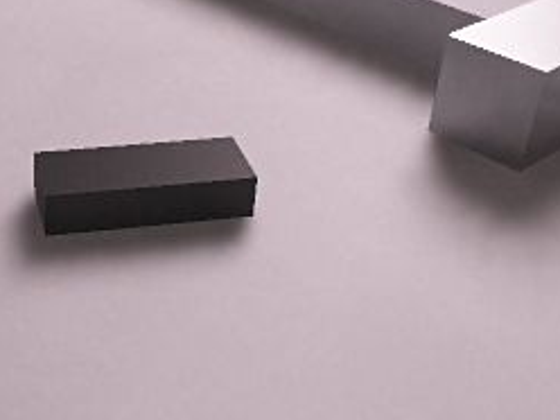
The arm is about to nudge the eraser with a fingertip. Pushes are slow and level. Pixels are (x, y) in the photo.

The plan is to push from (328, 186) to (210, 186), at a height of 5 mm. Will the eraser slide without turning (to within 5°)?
Yes.
